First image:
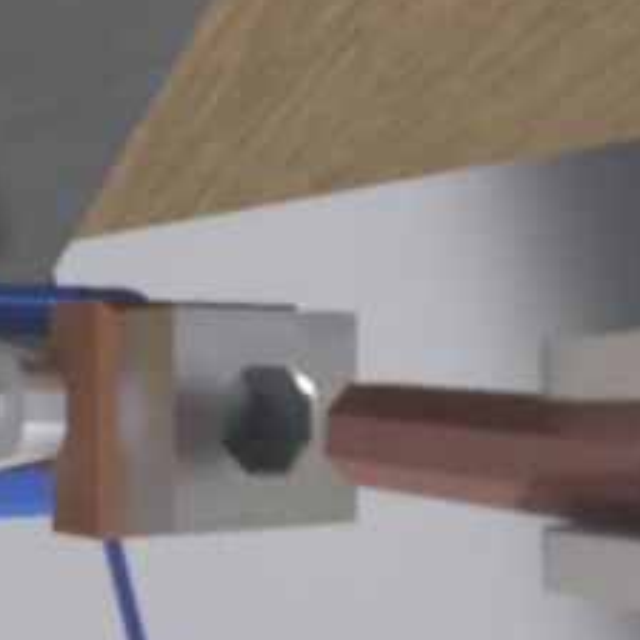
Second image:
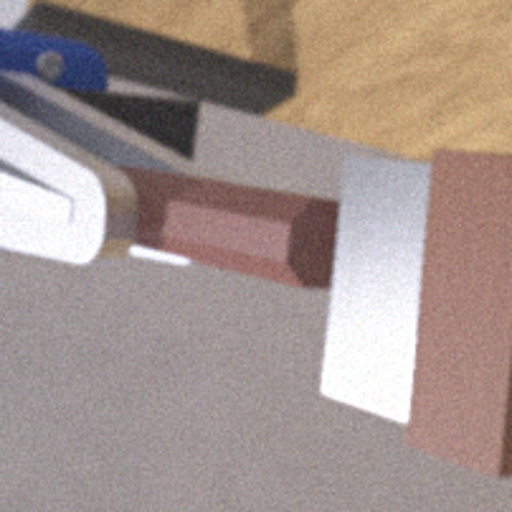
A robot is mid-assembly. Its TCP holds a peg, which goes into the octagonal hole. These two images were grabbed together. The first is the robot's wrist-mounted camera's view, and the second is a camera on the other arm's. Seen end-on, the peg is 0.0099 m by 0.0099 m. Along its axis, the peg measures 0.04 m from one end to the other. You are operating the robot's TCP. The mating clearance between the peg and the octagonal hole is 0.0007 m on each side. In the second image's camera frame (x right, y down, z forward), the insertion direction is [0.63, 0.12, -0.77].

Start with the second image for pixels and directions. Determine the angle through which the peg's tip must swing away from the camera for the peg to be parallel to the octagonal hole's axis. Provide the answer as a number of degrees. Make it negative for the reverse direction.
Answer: -2.6
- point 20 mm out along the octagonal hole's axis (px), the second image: (303, 247)
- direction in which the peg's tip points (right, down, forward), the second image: [0.67, 0.13, -0.73]
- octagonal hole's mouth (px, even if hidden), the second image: (422, 273)
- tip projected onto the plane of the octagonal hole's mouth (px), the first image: (277, 429)
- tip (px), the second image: (322, 244)
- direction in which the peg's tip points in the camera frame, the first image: [-0.59, -0.05, 0.81]
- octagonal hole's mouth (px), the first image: (269, 419)
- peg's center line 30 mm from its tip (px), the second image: (168, 212)
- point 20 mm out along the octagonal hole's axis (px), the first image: (386, 422)

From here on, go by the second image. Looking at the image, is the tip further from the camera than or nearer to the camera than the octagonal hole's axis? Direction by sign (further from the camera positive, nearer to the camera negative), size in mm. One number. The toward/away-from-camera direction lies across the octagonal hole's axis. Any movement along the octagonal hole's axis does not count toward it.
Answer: -1.2

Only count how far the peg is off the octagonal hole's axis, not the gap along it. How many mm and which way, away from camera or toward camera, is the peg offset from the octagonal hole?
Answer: 1.2 mm toward the camera.
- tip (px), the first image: (364, 433)

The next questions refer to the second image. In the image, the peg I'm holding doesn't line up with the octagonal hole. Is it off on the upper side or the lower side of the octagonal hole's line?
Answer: upper
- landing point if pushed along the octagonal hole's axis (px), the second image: (415, 264)
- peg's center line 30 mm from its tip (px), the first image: (588, 458)

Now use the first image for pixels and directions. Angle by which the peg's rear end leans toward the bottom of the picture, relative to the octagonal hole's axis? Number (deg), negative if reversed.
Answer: 2.6

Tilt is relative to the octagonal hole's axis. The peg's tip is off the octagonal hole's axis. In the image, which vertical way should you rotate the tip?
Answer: Down
